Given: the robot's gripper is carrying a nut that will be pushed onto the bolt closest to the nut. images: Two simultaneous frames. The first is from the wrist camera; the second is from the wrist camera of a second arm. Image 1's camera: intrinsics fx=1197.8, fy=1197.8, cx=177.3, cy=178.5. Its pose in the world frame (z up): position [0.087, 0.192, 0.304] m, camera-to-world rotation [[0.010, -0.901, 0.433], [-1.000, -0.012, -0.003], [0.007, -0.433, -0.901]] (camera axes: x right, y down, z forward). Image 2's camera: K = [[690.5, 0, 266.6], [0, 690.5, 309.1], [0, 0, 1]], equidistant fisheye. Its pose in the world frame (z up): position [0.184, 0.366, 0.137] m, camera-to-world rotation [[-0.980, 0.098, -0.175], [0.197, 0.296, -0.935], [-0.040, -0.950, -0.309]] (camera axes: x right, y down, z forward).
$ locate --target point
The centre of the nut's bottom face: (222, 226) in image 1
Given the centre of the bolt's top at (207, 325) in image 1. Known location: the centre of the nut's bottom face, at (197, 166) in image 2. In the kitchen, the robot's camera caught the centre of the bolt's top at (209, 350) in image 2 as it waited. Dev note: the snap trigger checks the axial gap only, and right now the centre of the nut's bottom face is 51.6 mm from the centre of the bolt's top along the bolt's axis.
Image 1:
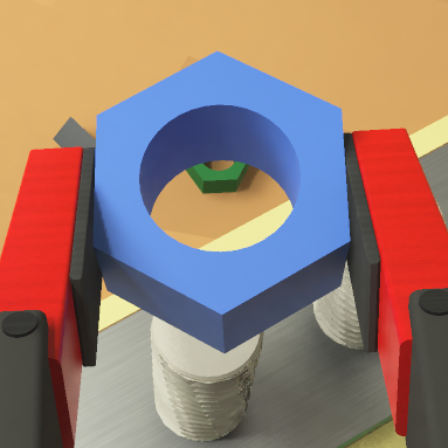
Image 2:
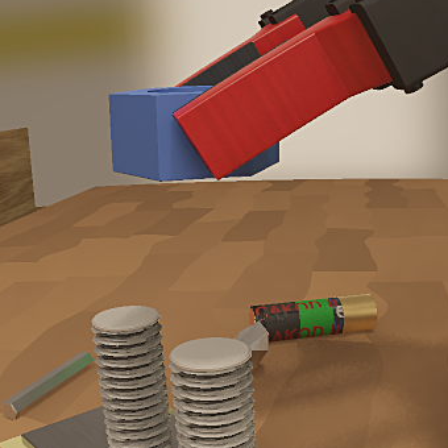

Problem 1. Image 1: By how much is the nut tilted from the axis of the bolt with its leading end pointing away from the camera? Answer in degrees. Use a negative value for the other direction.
1
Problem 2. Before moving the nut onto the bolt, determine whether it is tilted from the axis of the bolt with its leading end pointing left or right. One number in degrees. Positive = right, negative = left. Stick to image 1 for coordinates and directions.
3
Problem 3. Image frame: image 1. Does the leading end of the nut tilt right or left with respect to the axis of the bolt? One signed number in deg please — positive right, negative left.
3
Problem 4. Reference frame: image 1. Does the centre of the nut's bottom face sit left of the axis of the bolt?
no
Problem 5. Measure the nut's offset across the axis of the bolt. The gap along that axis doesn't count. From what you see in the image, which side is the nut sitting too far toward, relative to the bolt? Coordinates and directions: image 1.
The right
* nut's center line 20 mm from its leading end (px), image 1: (219, 177)
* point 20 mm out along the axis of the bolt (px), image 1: (211, 292)
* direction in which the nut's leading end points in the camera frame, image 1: [0.05, 0.42, 0.91]
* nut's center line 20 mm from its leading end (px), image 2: (195, 90)
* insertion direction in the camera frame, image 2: [0.04, 0.95, 0.31]
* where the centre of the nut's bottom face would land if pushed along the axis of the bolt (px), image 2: (209, 349)
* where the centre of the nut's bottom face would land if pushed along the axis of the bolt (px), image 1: (212, 325)
